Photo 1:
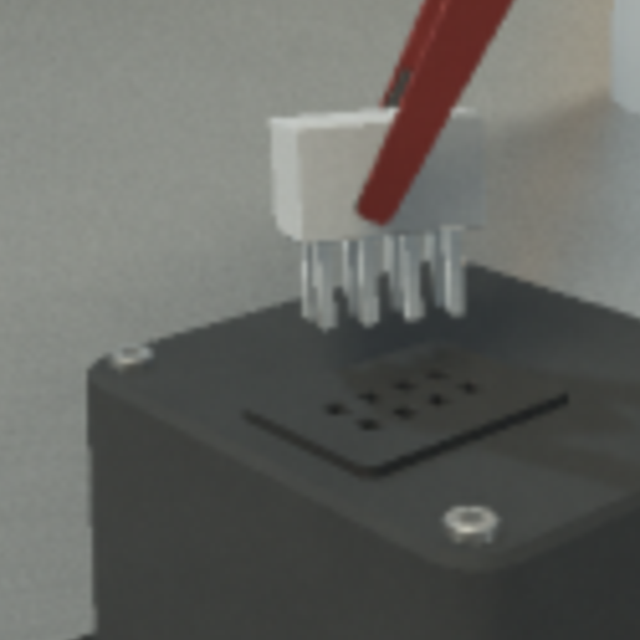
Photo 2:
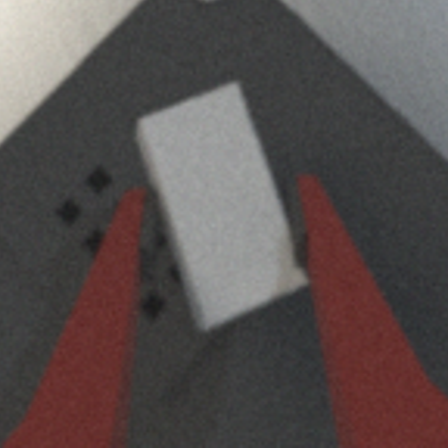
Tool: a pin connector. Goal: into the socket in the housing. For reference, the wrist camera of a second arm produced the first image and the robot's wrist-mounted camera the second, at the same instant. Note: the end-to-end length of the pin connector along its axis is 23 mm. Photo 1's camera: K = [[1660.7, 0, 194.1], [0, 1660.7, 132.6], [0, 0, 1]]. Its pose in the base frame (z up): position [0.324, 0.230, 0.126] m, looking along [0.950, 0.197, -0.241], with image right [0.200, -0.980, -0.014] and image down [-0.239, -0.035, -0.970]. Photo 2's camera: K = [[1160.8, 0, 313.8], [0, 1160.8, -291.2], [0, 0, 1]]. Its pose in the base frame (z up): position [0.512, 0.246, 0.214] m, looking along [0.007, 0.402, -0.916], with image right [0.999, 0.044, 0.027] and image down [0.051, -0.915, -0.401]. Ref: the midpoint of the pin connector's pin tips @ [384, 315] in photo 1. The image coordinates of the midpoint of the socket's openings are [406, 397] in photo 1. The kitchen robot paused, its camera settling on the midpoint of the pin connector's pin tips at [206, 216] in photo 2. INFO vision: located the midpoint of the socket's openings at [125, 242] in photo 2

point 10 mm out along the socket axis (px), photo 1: [407, 310]
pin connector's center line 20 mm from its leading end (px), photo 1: [375, 141]
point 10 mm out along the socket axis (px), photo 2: [114, 243]
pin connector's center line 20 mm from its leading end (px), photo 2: [220, 202]
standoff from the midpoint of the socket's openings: 5.5 mm
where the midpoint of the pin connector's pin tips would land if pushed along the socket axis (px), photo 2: [209, 216]
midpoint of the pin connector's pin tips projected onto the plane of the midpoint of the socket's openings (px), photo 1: [383, 360]
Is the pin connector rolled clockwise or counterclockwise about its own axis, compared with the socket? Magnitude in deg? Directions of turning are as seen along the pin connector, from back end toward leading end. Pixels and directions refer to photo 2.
clockwise, 25 degrees
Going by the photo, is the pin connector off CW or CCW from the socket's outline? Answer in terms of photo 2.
It's off 25° CW.
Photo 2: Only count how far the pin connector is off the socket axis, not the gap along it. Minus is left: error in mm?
10.4 mm
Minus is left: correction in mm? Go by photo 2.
-10.4 mm
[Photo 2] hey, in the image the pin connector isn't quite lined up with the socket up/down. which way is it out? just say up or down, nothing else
up
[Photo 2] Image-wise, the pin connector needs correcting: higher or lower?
Lower
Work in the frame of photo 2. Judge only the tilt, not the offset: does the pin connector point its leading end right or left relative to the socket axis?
left
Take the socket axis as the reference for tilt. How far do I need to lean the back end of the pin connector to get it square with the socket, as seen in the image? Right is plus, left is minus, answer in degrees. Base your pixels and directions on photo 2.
-7°
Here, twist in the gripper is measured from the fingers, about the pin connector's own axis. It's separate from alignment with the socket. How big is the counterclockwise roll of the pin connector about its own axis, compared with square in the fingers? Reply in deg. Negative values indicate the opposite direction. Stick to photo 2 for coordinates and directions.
+18
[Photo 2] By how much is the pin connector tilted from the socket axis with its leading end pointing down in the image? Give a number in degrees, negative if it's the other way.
+4
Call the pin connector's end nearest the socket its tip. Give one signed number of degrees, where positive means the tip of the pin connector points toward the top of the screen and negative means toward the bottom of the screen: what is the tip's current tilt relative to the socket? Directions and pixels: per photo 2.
-4
